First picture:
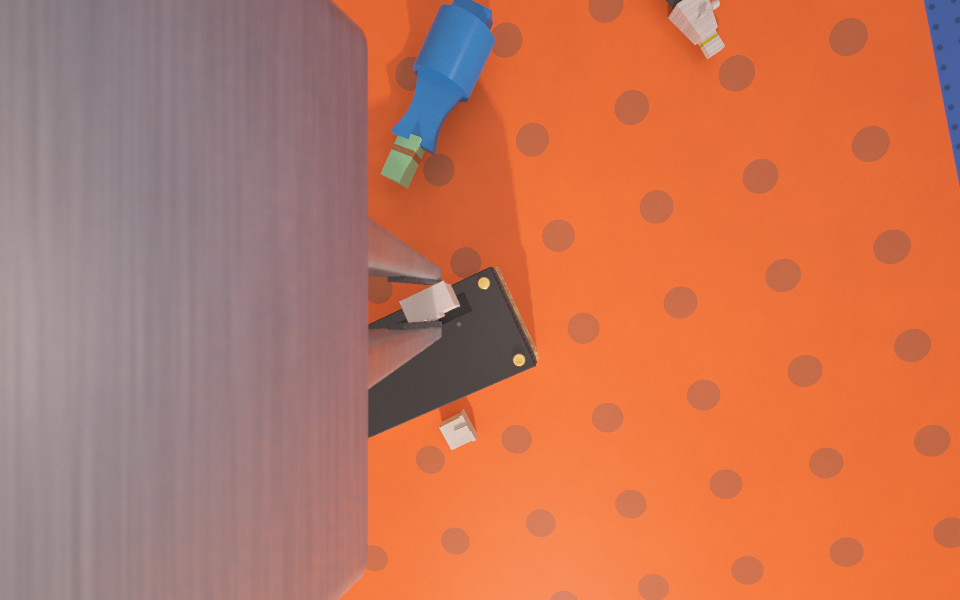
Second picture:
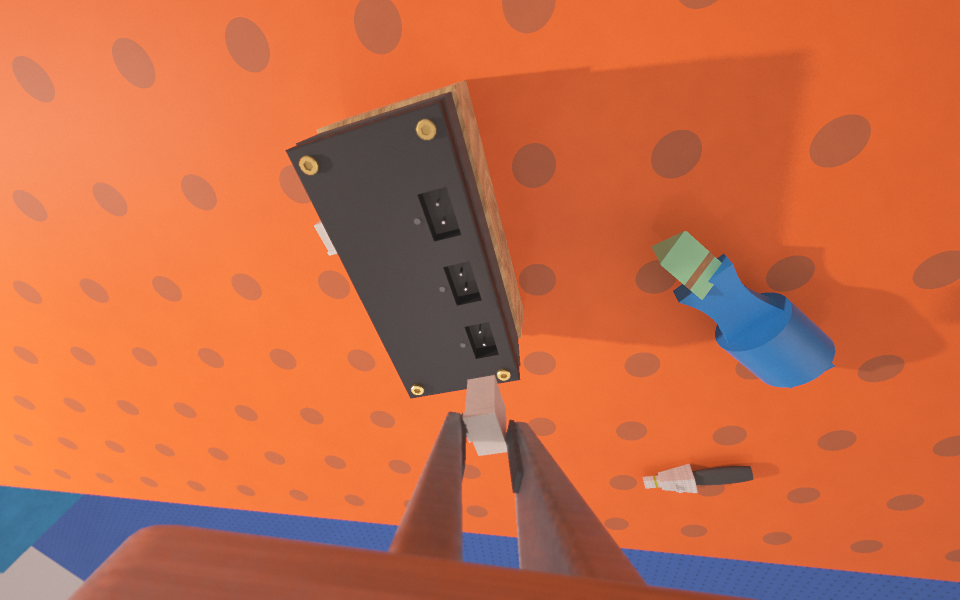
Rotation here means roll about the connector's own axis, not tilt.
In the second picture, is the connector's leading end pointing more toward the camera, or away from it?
away
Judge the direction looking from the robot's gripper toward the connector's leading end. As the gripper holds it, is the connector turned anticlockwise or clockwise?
anticlockwise
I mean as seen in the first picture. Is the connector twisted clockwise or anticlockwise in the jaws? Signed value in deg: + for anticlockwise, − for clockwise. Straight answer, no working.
24.7
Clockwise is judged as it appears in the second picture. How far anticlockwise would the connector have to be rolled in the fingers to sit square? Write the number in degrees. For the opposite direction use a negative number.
-24.7
